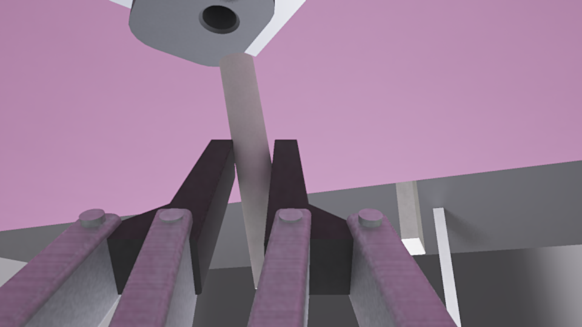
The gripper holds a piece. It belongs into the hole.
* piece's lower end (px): (236, 61)
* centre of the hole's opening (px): (219, 20)
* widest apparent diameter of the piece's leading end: 34 px
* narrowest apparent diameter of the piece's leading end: 16 px
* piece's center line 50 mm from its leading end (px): (262, 214)
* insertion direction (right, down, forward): [0.00, -0.92, 0.40]
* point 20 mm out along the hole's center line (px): (215, 69)
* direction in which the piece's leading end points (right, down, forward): [-0.18, -0.96, 0.21]
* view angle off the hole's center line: 48.5°

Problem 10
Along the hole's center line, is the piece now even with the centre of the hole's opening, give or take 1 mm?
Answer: no
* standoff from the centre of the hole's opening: 1.65 cm
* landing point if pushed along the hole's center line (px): (238, 21)
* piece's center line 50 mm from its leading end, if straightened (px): (226, 210)

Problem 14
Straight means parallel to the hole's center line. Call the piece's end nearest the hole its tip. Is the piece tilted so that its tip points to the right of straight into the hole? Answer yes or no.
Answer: no

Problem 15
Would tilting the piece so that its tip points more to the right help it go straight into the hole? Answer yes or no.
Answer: yes

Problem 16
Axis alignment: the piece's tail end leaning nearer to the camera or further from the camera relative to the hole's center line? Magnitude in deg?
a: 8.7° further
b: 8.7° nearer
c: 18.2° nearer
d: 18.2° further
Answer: a

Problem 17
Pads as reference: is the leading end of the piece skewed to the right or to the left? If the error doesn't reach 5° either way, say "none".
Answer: left

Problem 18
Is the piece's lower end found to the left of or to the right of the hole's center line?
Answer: right

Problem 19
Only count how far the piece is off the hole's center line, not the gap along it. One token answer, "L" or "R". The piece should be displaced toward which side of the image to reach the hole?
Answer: L
